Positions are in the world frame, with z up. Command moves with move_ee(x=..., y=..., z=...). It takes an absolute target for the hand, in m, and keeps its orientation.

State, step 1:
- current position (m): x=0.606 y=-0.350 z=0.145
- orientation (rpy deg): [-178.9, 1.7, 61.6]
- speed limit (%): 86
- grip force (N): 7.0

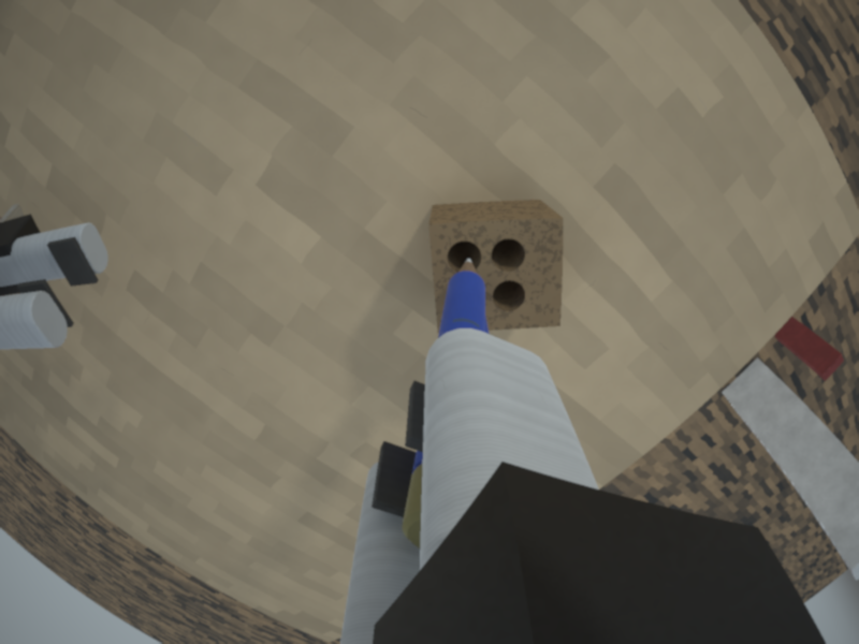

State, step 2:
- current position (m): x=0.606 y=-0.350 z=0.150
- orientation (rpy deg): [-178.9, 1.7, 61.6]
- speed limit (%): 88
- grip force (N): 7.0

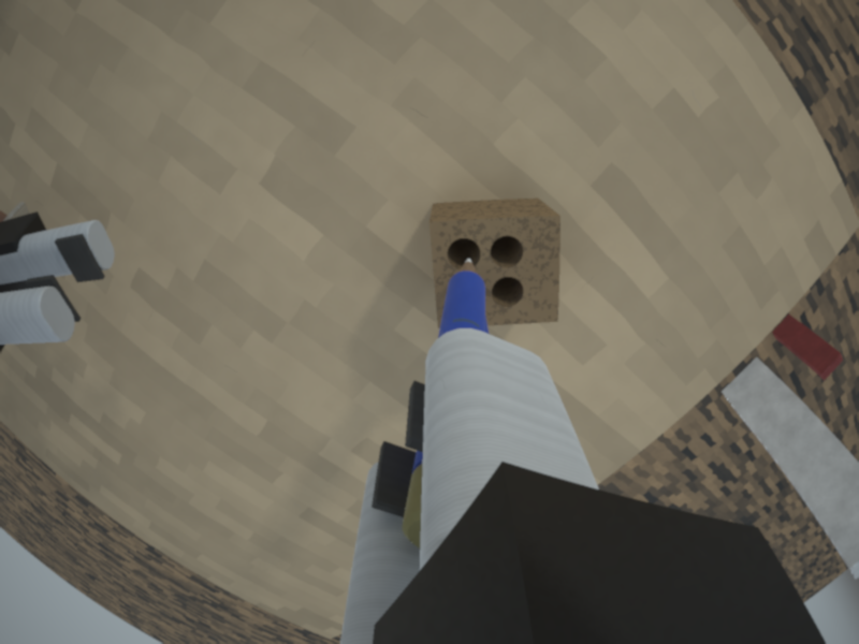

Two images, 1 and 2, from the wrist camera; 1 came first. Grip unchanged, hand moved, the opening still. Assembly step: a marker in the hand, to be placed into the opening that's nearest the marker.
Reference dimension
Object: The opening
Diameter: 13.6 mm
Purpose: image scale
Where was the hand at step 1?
x=0.606 y=-0.350 z=0.145
